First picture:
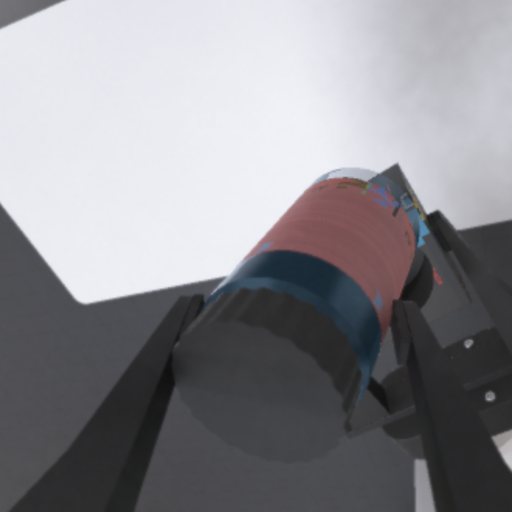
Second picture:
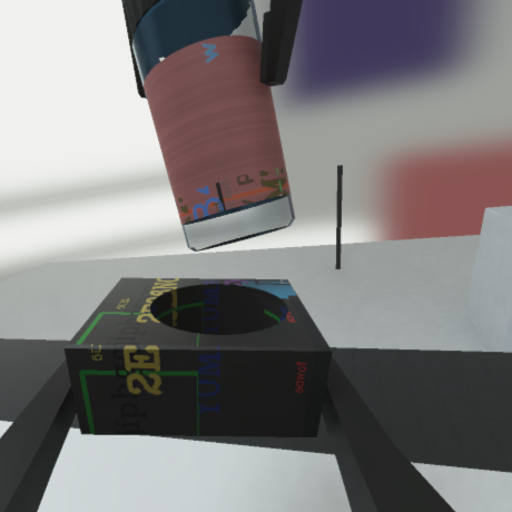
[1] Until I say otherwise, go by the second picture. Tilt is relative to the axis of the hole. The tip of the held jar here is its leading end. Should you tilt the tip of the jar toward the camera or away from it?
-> away

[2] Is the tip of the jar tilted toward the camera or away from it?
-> toward

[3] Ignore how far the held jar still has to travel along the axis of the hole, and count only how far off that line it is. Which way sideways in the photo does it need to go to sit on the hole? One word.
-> left

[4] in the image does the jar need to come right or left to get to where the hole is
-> left

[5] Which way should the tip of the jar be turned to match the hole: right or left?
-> Left

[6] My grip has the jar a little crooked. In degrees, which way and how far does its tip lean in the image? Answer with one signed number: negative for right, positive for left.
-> -16°

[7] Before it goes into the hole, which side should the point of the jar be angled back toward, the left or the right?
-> It should be angled back toward the left.

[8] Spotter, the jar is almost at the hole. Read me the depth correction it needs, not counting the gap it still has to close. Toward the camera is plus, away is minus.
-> +33.3 mm

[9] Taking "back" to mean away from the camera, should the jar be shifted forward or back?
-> forward
